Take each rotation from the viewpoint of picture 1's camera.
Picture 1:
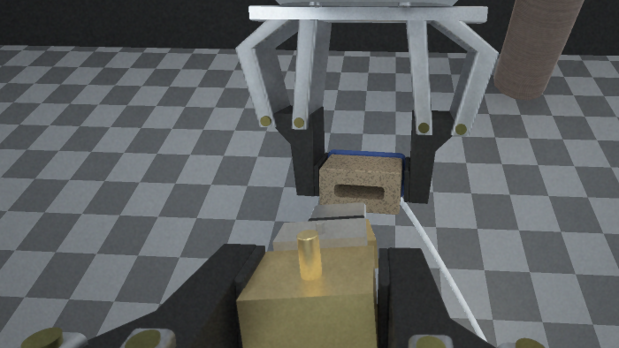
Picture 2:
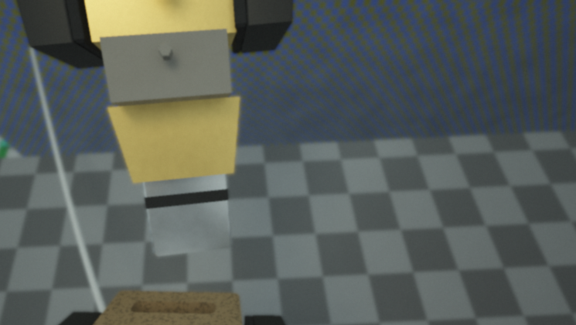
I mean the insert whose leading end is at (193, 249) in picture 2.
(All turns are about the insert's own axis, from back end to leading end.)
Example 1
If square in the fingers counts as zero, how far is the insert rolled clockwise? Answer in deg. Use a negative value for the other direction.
-5
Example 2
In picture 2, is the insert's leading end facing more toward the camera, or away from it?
Away
